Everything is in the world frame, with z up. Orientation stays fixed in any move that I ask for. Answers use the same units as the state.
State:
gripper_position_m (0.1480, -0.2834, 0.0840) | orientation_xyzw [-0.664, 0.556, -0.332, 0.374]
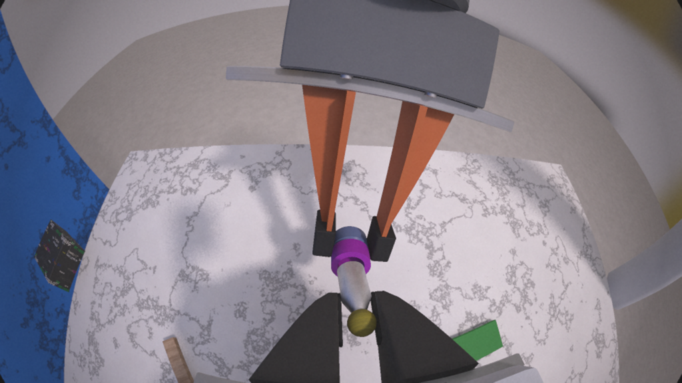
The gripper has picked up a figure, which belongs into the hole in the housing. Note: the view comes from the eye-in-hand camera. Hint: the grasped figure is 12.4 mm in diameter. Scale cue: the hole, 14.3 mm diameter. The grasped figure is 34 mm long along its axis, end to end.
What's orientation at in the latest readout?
[-0.664, 0.556, -0.332, 0.374]

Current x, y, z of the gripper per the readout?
(0.1480, -0.2834, 0.0840)

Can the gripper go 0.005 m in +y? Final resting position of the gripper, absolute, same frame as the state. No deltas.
(0.1480, -0.2784, 0.0840)
